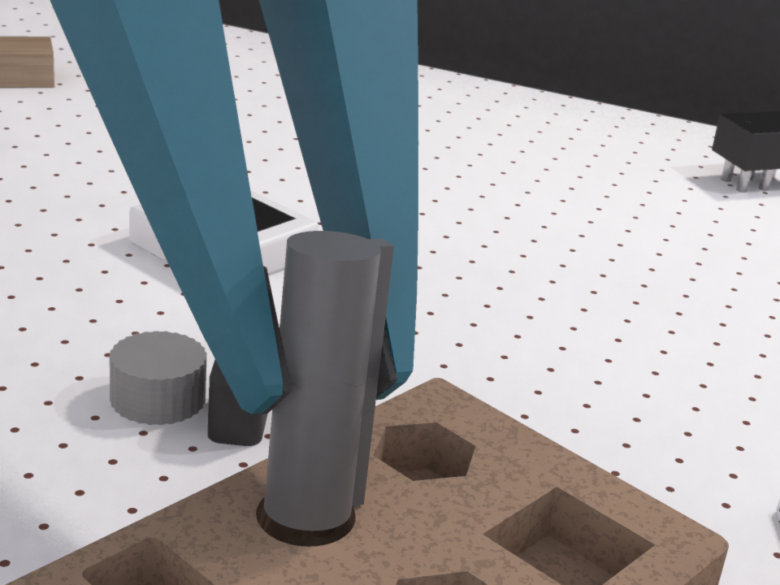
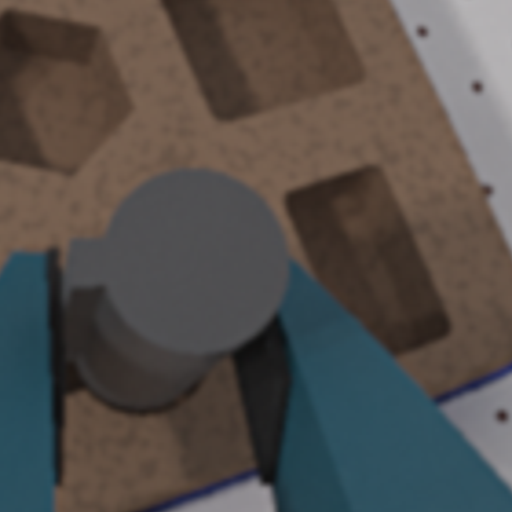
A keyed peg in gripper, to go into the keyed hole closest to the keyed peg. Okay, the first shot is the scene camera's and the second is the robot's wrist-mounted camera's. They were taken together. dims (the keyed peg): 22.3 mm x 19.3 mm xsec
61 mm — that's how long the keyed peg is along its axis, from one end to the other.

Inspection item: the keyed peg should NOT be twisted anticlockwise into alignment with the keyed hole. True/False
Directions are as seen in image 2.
False
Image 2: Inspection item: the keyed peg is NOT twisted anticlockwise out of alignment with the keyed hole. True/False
True
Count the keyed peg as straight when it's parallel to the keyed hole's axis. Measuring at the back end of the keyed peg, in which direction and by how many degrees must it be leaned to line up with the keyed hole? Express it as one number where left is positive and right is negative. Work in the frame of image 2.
-4°
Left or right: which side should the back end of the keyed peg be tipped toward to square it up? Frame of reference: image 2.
Right
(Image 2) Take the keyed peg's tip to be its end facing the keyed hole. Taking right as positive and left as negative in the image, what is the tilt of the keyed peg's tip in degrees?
4°
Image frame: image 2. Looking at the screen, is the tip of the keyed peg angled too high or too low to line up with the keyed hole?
Too high
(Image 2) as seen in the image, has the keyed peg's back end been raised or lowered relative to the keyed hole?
it's been lowered.
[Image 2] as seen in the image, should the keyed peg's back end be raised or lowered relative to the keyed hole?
it should be raised.
